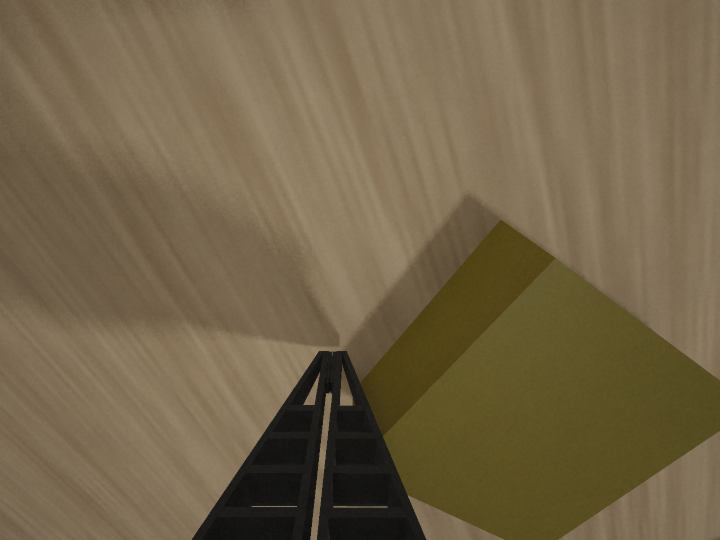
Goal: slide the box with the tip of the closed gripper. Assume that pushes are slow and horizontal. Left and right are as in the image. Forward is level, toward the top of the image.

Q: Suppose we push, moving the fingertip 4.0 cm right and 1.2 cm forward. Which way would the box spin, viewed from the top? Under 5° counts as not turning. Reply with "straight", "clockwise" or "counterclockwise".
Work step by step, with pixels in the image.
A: The push goes from (333, 356) to (445, 329).
In the image, it goes mostly right.
The center of mass is at (519, 397). Projected to the push's height, it's at (508, 379).
The push's line passes above the center of mass.
Pushing right, above the center of mass, turns it clockwise.
Answer: clockwise

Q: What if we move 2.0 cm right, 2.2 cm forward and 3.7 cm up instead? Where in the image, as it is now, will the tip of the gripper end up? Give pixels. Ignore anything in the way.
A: (401, 379)
